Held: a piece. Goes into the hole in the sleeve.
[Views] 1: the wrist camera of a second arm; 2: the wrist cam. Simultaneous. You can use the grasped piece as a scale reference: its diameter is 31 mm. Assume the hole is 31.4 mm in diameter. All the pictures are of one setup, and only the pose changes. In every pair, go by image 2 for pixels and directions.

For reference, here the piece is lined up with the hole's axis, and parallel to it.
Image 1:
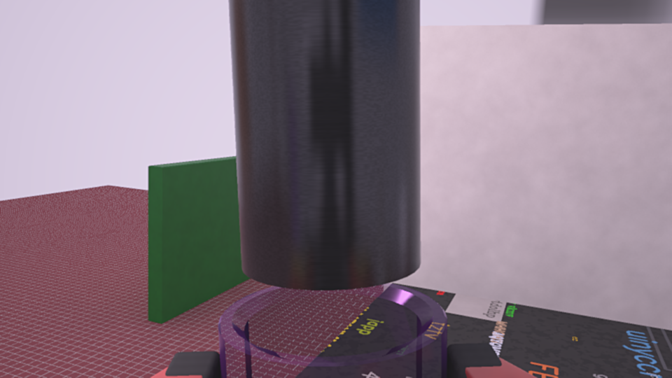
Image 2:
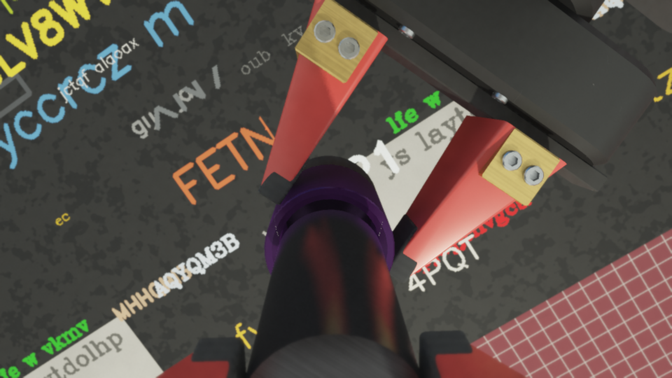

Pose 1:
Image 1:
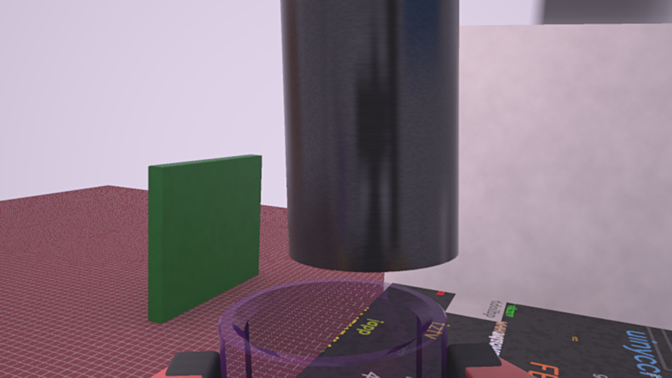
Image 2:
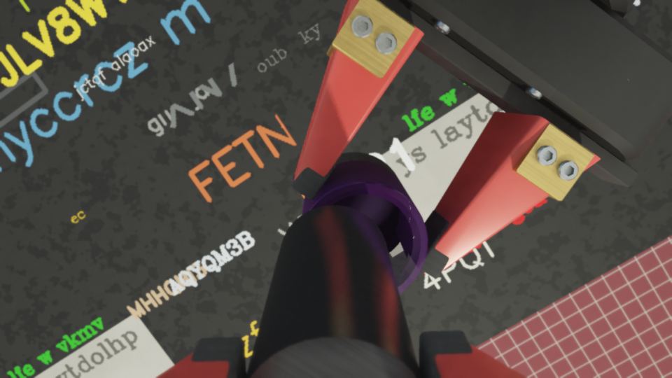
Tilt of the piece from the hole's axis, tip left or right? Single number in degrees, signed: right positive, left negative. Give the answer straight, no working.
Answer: 1

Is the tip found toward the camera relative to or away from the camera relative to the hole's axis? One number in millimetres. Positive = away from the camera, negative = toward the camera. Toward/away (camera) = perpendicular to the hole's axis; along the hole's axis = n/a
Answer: -1

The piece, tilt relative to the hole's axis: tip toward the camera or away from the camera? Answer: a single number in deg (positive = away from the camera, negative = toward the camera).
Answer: -1
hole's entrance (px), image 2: (363, 245)
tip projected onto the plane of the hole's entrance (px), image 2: (333, 245)

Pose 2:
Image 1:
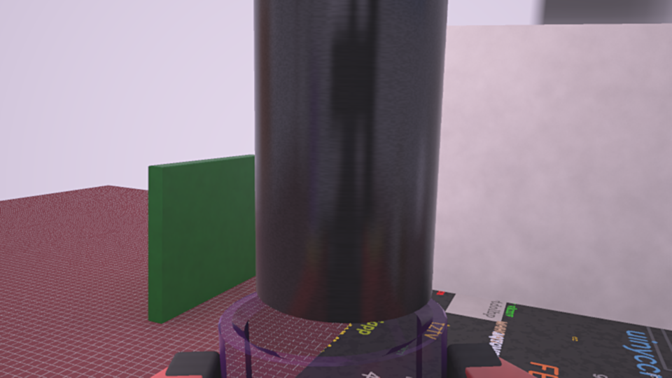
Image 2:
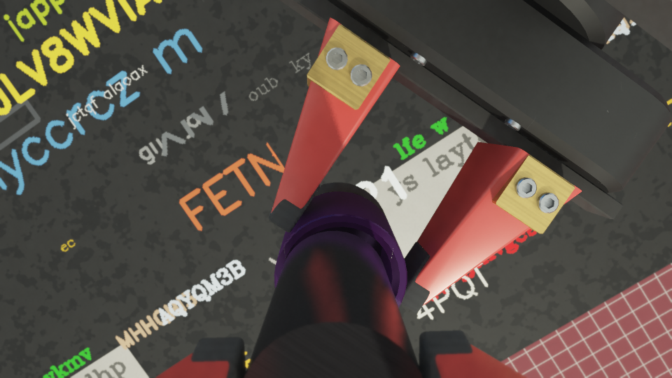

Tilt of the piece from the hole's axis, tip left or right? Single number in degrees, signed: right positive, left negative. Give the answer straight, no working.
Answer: 0

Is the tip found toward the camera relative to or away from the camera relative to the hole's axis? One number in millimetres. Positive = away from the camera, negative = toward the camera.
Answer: -1

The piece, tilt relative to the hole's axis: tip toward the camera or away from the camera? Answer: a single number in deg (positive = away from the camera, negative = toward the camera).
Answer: 4
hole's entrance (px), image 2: (340, 279)
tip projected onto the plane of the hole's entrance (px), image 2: (333, 277)
